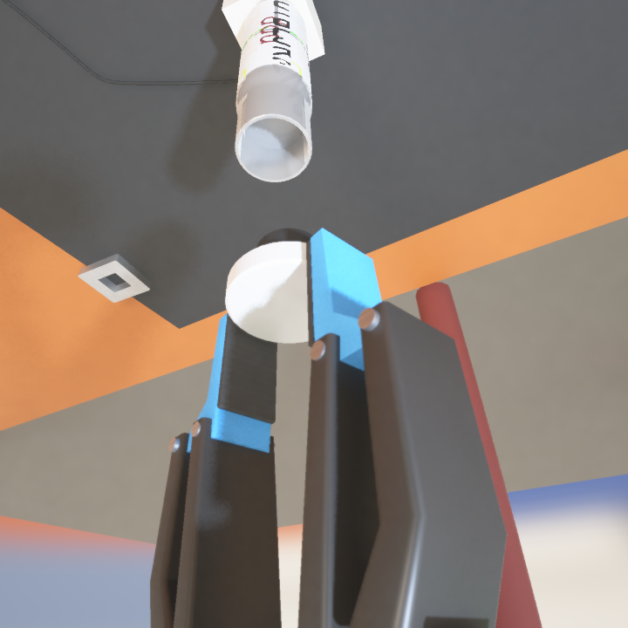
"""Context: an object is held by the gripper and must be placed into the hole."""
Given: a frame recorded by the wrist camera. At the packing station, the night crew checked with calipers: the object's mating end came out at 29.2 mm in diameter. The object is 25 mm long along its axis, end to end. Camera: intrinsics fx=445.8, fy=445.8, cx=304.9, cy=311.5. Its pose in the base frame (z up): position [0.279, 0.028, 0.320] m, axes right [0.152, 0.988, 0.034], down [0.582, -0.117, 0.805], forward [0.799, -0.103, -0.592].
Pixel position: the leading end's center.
[289, 254]
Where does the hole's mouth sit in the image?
[273, 151]
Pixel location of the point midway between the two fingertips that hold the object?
[290, 292]
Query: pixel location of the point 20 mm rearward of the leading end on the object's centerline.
[289, 296]
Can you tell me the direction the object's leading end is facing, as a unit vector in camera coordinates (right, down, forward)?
[-0.03, -0.77, 0.64]
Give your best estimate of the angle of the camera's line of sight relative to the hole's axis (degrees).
34°
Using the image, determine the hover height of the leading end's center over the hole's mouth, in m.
0.056 m
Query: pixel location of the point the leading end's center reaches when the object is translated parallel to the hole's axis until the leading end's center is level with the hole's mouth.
[287, 159]
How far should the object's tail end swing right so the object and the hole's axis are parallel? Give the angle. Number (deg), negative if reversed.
0
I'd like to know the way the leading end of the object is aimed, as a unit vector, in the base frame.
[0.06, -0.01, -1.00]
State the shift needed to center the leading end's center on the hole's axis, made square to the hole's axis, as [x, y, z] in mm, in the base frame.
[-5.0, -5.0, 0.0]
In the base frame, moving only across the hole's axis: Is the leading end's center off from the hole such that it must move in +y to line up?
No
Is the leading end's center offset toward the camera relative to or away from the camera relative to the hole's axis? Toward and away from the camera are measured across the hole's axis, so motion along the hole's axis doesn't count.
Away
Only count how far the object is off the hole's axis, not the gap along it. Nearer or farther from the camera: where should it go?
nearer
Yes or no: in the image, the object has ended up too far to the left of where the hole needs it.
No
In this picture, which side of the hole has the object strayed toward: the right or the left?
It has strayed toward the right.
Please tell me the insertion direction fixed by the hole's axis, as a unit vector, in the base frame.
[0.00, 0.00, -1.00]
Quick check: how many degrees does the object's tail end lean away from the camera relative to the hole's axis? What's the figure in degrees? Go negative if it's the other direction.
-3
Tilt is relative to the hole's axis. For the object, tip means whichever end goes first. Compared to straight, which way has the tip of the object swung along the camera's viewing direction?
Away from the camera
